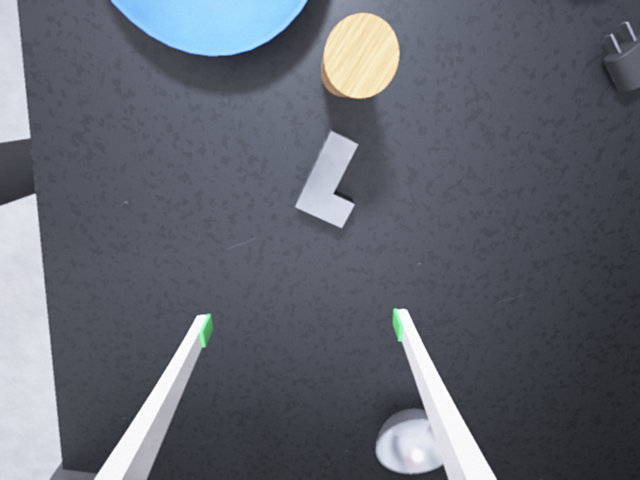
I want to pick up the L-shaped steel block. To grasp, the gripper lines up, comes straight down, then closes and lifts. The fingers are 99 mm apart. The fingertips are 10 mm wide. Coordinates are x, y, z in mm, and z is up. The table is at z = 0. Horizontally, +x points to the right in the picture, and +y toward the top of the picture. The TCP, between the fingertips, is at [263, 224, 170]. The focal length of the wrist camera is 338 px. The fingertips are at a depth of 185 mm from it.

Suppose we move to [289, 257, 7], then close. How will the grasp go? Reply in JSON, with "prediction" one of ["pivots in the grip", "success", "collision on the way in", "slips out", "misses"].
{"prediction": "success"}

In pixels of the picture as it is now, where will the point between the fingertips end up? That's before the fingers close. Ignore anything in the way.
[334, 185]

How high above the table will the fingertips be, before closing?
7 mm

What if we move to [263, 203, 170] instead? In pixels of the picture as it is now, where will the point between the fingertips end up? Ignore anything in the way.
[303, 349]

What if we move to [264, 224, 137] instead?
[305, 286]
